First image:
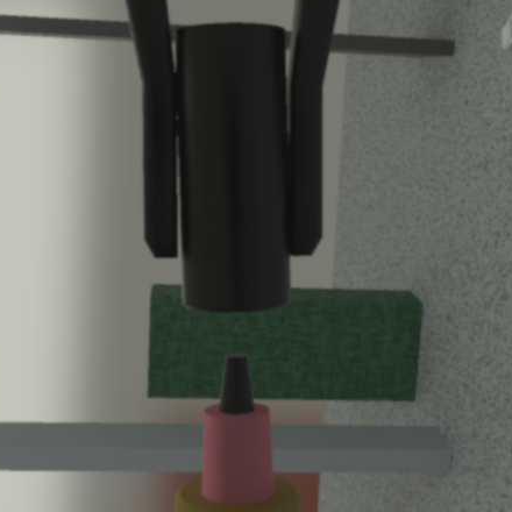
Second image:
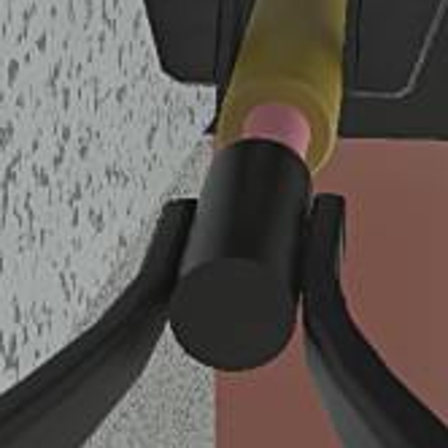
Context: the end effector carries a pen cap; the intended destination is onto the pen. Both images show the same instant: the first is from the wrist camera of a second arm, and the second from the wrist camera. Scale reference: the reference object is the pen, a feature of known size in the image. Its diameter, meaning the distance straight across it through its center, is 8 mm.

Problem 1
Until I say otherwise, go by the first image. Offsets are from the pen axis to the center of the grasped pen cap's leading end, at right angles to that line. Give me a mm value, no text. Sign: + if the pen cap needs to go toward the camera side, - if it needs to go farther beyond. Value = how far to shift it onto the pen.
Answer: -2.4
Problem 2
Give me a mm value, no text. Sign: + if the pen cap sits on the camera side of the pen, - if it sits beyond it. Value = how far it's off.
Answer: 2.4
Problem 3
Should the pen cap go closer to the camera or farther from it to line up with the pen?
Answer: Farther
